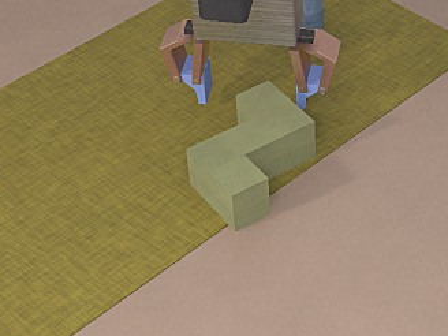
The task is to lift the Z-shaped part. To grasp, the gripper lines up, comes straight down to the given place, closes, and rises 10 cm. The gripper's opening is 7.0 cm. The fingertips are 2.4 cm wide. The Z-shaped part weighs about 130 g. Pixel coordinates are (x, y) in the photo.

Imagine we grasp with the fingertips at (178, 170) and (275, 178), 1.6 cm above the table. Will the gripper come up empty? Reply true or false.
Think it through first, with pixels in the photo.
Way in: clear.
The fingers overlap it by 1.8 cm from their tips.
Width at the pads: 5.4 cm
Once gripped, the pads press on it about 20° from head-on.
Weight: about 130 g
Center of mass: (252, 152), 2.8 cm horizontally from the middle of where it's gripped
The pads can hold that.
Answer: false
